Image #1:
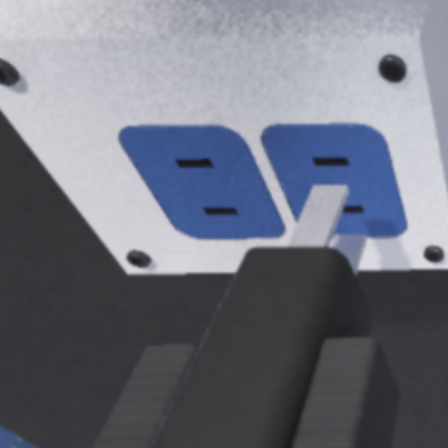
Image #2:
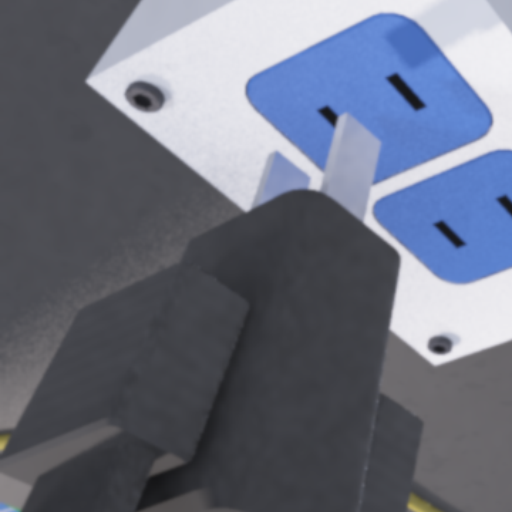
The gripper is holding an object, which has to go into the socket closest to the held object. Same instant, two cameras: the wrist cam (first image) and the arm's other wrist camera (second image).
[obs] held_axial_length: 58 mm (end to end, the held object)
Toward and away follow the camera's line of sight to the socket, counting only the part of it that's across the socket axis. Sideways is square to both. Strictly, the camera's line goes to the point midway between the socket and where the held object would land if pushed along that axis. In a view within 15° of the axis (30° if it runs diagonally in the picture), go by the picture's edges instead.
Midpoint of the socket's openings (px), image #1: [339, 186]
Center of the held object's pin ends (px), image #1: [342, 212]
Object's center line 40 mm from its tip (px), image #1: [276, 391]
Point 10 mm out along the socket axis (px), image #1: [328, 218]
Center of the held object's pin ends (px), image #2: [325, 146]
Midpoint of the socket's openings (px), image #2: [371, 108]
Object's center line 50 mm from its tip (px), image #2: [233, 483]
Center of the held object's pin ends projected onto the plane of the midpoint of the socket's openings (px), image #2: [342, 97]
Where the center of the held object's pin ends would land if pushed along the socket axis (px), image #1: [353, 177]
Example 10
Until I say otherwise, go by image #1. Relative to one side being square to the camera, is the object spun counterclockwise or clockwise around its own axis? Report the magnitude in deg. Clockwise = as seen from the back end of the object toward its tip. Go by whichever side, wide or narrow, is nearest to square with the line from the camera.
Counterclockwise, 30.6 degrees
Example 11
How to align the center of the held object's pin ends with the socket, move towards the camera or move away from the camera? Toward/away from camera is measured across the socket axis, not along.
Away
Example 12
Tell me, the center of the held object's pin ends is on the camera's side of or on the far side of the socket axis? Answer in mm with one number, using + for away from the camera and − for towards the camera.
-3.7
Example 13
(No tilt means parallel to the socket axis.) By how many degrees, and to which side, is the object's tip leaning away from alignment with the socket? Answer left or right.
2.0 degrees, right
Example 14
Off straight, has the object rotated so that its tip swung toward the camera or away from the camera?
Toward the camera
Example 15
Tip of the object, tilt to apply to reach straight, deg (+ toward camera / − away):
-2.4°
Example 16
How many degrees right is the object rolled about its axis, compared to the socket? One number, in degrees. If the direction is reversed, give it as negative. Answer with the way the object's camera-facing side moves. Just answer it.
-1.9
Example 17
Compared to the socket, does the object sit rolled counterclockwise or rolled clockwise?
Counterclockwise
